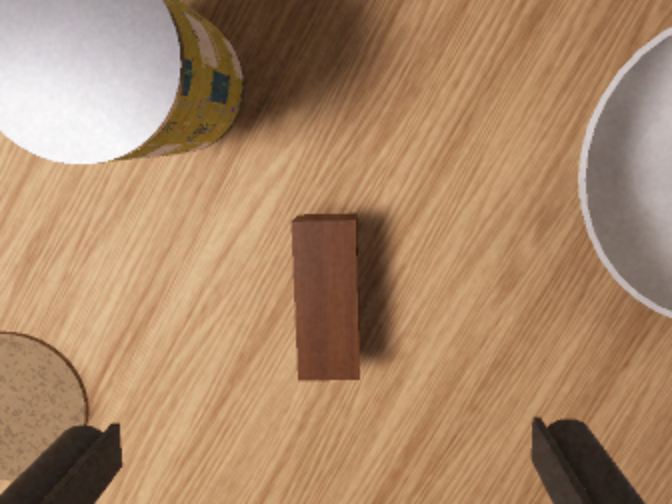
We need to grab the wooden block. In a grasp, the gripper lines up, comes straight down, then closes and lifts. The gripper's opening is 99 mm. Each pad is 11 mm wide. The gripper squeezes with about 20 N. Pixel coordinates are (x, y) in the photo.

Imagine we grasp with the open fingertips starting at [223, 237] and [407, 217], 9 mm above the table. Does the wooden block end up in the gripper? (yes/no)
yes
